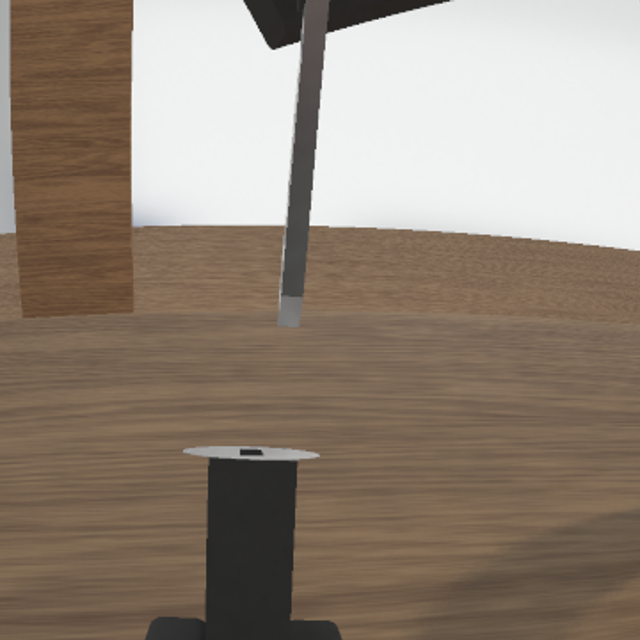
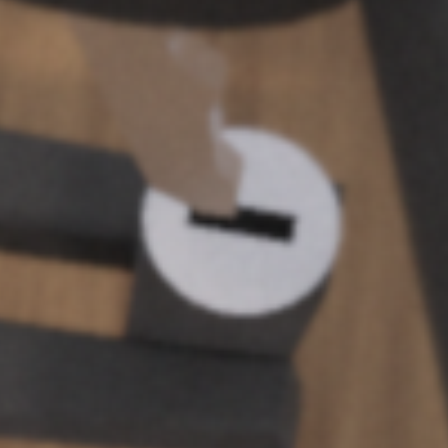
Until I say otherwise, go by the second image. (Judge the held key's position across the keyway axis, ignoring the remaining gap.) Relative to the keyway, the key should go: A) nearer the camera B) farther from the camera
B

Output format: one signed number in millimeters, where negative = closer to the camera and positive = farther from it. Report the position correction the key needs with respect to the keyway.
3.0

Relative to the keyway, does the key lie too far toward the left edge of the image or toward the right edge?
It lies too far toward the left edge.

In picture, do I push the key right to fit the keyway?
Yes

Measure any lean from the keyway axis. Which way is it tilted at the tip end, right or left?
right

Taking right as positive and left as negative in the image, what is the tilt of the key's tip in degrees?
12°
